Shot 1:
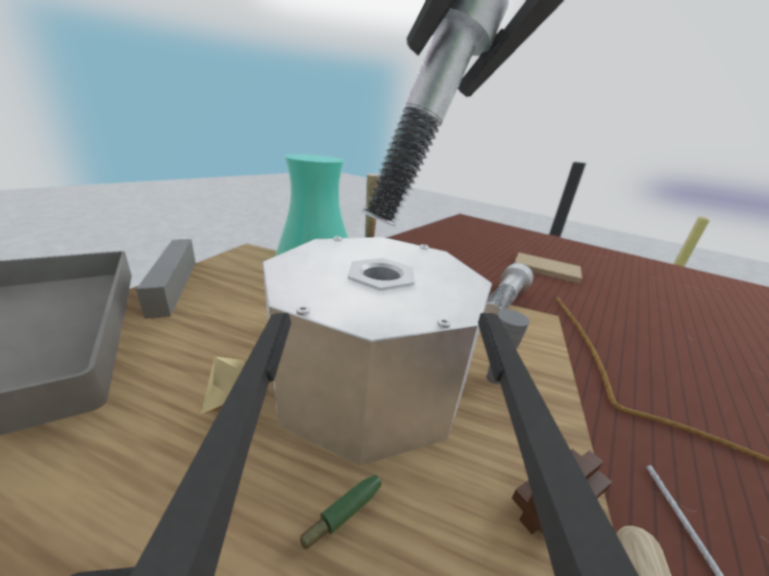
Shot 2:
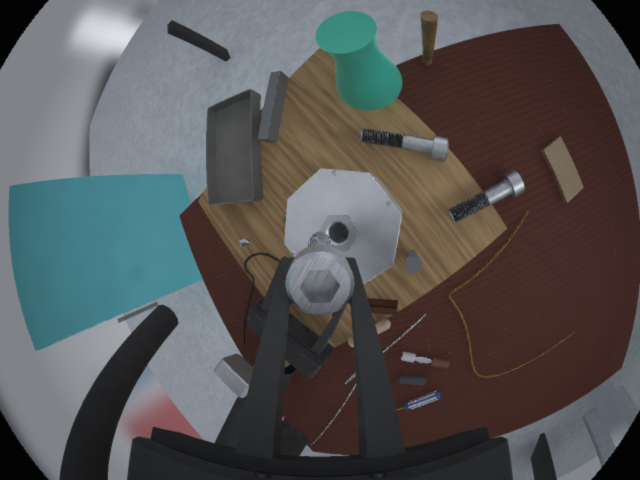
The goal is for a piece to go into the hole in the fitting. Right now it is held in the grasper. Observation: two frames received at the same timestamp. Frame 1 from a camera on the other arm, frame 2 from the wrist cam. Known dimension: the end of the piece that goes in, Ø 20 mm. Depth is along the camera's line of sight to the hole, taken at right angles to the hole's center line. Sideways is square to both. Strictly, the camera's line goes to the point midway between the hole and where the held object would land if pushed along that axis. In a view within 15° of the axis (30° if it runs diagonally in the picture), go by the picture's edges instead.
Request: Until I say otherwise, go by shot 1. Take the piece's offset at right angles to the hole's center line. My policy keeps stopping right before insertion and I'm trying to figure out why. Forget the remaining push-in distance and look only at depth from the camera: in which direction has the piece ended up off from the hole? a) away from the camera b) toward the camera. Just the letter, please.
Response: b

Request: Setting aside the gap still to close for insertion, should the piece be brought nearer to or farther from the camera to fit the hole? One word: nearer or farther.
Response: farther

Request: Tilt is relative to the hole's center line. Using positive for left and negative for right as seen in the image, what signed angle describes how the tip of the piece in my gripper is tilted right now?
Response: 18°

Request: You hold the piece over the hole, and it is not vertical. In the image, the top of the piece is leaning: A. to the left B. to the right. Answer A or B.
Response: B

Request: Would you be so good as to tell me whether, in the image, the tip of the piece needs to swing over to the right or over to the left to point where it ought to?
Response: It needs to swing 18° over to the right.

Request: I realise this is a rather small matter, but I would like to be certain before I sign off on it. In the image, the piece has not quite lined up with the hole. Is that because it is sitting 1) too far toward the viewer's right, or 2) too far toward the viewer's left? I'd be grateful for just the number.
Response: 2

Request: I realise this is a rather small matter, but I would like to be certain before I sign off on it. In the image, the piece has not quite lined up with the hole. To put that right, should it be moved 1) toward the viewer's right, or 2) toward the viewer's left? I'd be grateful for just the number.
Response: 1

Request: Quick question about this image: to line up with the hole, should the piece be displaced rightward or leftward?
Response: It should be displaced rightward.

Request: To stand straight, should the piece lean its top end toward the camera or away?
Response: toward

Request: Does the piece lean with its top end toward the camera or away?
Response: away
